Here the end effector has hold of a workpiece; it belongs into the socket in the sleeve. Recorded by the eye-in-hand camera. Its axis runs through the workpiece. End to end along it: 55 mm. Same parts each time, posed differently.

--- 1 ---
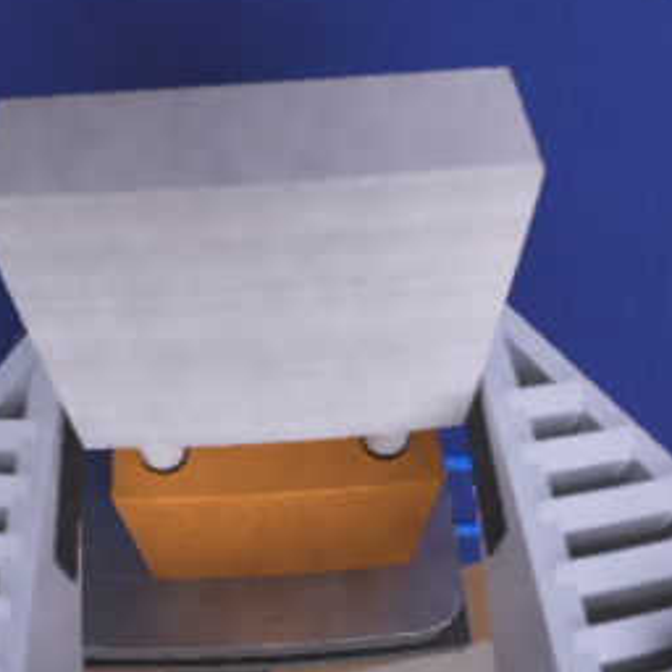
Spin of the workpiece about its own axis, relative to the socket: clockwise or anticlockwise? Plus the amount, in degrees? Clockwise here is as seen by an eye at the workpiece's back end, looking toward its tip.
0°
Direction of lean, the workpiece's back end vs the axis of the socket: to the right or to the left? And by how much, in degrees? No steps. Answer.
0°
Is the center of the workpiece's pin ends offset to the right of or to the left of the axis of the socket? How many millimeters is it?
0.0 mm
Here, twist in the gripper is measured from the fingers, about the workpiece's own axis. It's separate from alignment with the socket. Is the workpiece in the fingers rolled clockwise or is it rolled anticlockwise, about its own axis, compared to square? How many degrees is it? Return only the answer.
0°
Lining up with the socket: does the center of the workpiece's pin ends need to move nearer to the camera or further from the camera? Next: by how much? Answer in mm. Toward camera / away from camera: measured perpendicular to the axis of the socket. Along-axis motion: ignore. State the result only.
0.0 mm
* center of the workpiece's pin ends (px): (274, 445)
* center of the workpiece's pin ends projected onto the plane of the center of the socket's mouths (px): (274, 447)

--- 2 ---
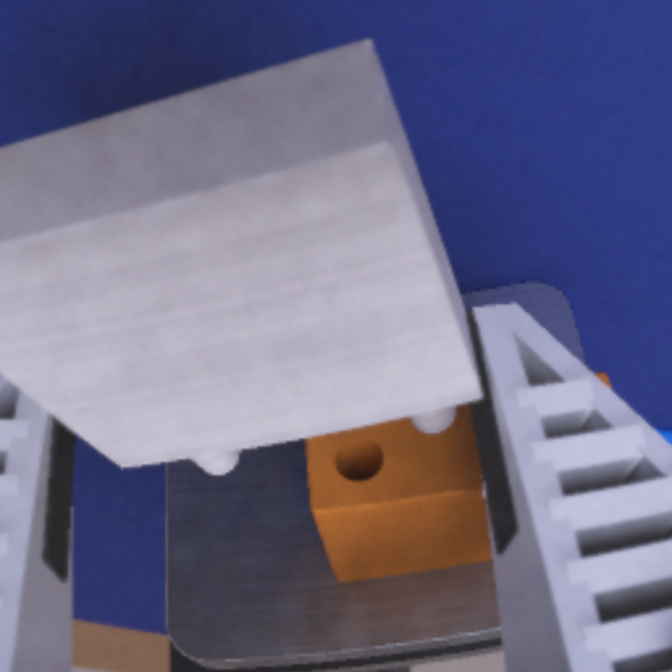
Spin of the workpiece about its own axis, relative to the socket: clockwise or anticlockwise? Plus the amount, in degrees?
0°
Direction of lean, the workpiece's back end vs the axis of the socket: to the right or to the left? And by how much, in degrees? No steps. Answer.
left, 10°
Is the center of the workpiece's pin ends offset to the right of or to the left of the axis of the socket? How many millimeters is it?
left, 17.1 mm
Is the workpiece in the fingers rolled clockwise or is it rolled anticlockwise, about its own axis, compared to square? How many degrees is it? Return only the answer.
0°
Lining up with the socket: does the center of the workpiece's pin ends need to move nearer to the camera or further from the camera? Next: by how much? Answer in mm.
nearer, 0.5 mm
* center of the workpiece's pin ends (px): (325, 437)
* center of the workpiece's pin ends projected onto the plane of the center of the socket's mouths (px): (328, 452)

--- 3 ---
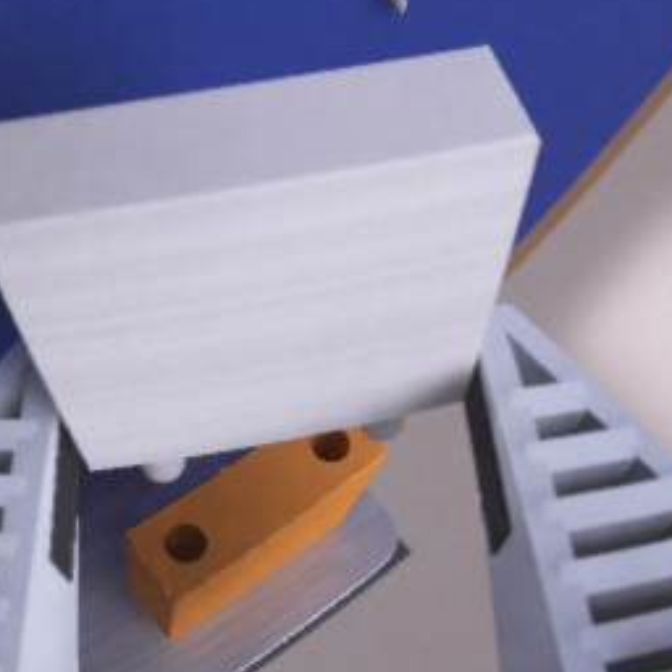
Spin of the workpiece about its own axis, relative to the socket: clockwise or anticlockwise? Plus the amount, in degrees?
clockwise, 28°
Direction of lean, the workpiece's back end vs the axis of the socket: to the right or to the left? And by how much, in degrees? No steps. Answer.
left, 9°
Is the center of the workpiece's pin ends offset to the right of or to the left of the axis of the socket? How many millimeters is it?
left, 0.6 mm
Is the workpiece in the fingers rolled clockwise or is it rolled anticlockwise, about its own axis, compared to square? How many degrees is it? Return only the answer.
anticlockwise, 8°
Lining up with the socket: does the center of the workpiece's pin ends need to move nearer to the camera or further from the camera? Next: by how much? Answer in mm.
further, 2.1 mm
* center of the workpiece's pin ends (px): (273, 445)
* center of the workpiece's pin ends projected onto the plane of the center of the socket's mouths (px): (252, 504)

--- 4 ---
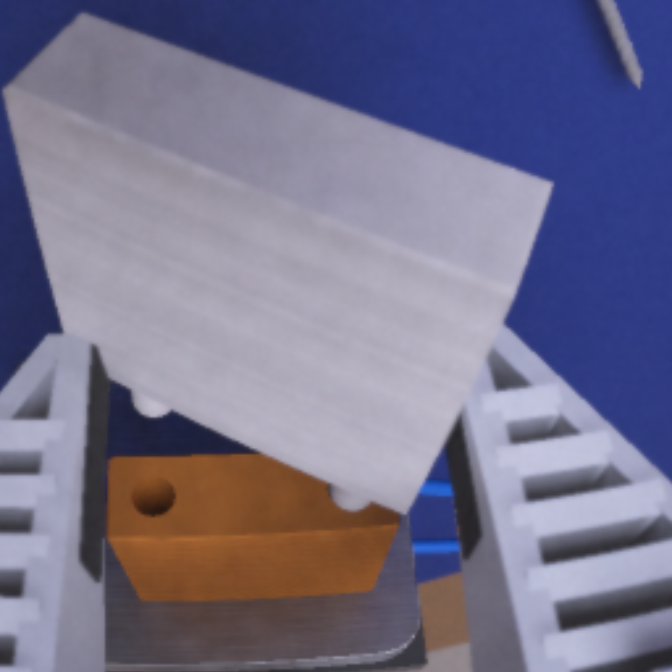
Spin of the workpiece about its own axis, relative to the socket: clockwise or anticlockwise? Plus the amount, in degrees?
clockwise, 29°
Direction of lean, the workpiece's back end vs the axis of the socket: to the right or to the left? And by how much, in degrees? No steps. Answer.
right, 2°
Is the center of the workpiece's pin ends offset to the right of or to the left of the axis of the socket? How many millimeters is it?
right, 0.2 mm
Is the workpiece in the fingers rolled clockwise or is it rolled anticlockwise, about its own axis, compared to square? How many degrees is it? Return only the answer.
clockwise, 30°
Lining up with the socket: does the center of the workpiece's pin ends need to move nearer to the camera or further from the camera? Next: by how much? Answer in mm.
0.0 mm
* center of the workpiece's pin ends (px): (250, 446)
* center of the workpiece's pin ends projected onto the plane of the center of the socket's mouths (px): (252, 493)

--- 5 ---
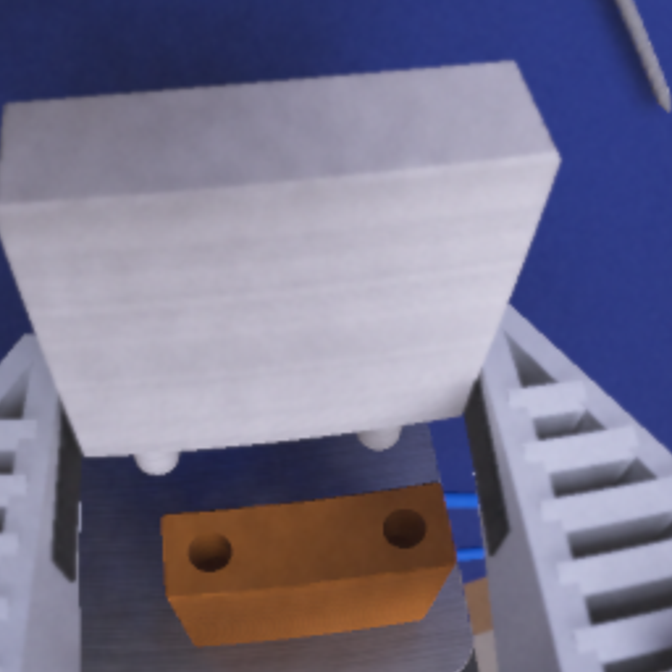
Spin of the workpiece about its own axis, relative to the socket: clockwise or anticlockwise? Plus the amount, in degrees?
anticlockwise, 1°
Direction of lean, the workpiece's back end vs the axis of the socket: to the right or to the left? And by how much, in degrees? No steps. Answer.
right, 2°
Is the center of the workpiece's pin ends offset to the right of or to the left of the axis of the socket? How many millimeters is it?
left, 4.7 mm
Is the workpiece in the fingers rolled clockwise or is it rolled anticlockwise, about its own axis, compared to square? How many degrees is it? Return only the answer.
anticlockwise, 4°
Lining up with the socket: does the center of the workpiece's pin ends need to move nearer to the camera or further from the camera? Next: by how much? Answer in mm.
nearer, 6.3 mm
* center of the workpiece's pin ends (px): (268, 446)
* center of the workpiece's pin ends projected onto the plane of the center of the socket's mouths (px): (272, 501)

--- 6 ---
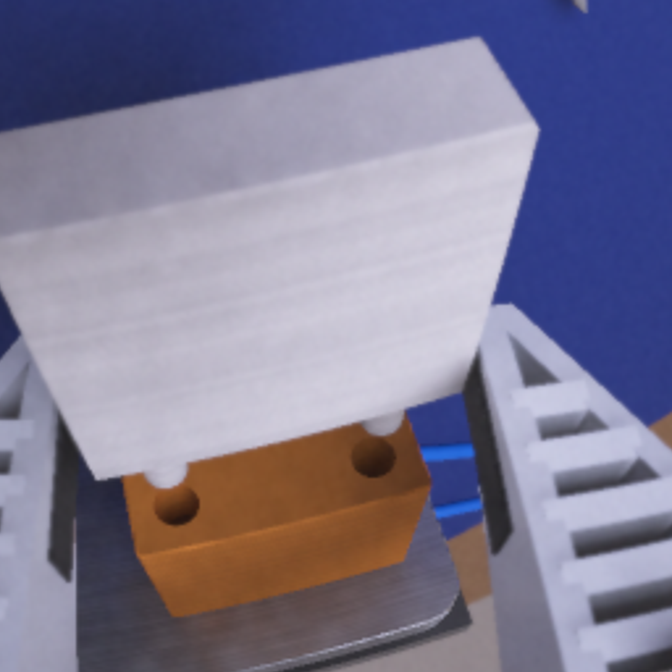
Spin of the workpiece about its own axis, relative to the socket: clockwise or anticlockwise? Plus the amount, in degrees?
0°
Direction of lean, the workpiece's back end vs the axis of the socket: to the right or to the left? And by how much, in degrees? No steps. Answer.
0°
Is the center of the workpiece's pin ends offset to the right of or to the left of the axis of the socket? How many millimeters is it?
right, 0.1 mm
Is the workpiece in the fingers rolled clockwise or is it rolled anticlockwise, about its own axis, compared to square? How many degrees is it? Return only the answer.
anticlockwise, 11°
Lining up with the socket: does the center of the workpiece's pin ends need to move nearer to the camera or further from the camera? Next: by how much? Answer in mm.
nearer, 0.3 mm
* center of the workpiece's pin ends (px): (274, 445)
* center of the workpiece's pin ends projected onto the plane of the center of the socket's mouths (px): (276, 480)

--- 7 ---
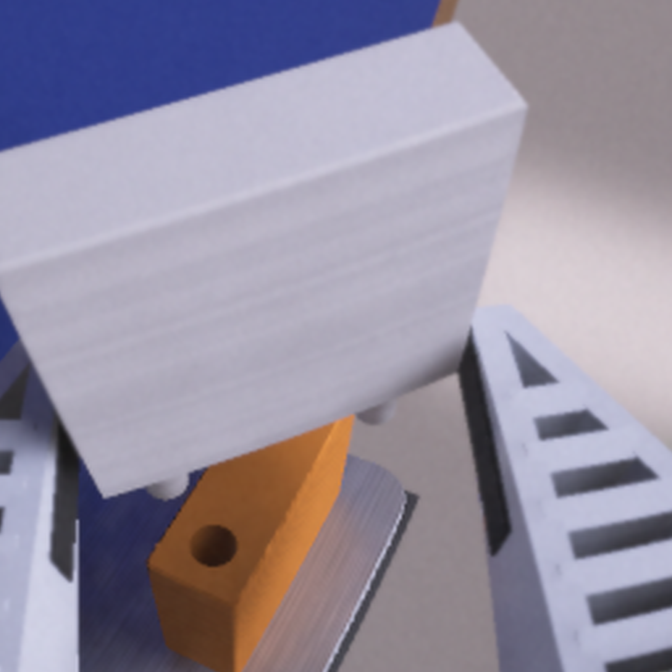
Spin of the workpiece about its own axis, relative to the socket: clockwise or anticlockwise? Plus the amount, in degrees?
clockwise, 43°
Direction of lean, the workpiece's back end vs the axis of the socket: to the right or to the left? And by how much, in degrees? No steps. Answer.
left, 3°
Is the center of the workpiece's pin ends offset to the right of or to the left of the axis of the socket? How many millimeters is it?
right, 1.3 mm
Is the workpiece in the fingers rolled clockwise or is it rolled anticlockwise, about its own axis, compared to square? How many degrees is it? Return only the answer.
anticlockwise, 18°
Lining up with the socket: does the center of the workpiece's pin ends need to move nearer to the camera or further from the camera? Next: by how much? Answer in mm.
further, 3.4 mm
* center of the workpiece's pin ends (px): (272, 445)
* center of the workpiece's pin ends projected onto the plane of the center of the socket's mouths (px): (269, 488)

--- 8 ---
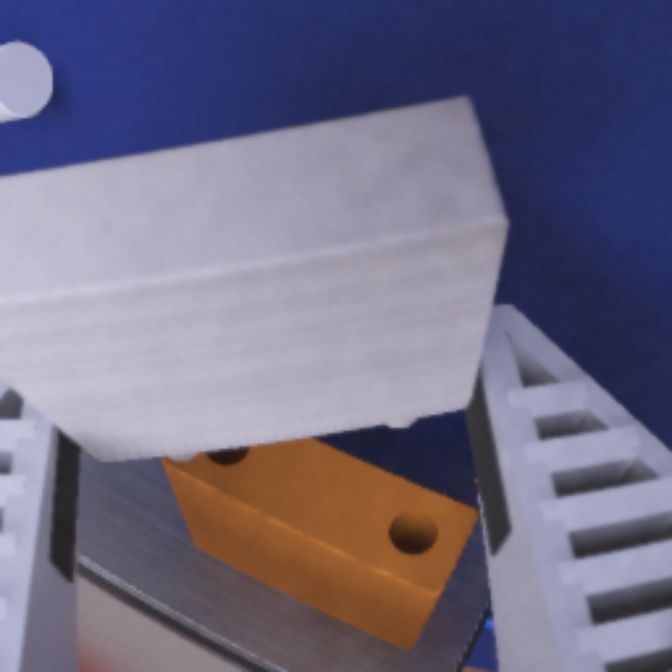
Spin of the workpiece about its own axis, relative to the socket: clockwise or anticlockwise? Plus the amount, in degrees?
anticlockwise, 35°
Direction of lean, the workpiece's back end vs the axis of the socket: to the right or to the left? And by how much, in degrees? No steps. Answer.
left, 5°
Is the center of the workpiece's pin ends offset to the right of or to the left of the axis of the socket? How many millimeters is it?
left, 3.0 mm
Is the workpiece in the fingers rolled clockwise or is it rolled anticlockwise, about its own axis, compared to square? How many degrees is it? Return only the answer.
anticlockwise, 3°
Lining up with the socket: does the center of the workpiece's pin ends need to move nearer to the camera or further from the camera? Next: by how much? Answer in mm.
nearer, 5.6 mm
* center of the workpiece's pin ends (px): (290, 427)
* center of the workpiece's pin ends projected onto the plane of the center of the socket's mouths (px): (292, 451)
